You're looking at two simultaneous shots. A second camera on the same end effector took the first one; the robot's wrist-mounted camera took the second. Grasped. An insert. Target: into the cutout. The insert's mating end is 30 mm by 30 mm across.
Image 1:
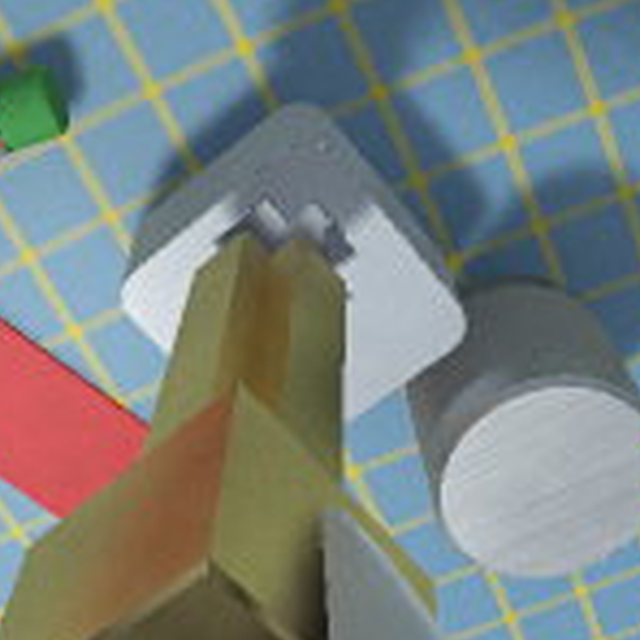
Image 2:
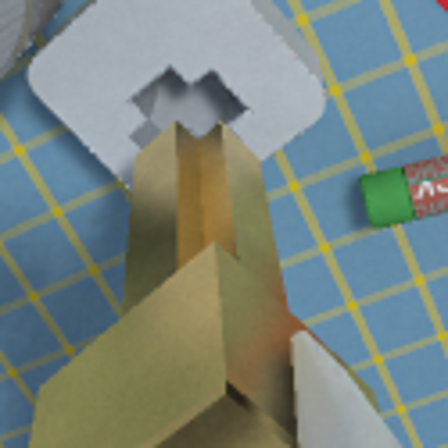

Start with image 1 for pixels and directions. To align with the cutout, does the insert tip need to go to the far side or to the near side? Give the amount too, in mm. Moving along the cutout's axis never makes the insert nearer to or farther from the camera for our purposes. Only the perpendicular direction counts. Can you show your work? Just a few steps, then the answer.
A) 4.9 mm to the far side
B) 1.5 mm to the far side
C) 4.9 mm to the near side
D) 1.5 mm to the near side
Image 1: tip at (268, 300), cutout at (284, 268)
Image 2: tip at (196, 177), cutout at (187, 124)
Let g be the gap along the axis, d the offset away from image 1's camera, and s the offset to the right in image 1
s ≈ -3.8 mm
In image 1 it looks 6.3 mm out along the axis: 0.4 g + 0.91 d + 0.02 s = 6.3
In image 2 it looks 12.8 mm out along the axis: 0.35 g - 0.9 d + 0.27 s = 12.8
Solving: g = 27.0 mm, d = -4.9 mm
Answer: A
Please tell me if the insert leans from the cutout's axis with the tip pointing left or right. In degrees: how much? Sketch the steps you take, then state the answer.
Tip at (268, 300)
50 mm back along its center line: (250, 420)
If it were straight, that would be at (275, 424)
The difference has a component of 24.1 px left
At about 5.77 px/mm, that's 24.1 / 5.77 = 4.2 mm
Its tail end leans asin(4.2 / 50) = 5° that way, so its tip points right
Answer: right, 5°
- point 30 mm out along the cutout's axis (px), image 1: (289, 326)
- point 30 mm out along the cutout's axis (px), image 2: (178, 165)
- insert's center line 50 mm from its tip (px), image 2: (201, 273)
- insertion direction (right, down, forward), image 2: [0.03, -0.57, 0.82]
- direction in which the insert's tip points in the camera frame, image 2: [-0.05, -0.58, 0.81]
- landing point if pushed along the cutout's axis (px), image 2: (202, 139)
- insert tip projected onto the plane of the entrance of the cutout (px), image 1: (266, 250)
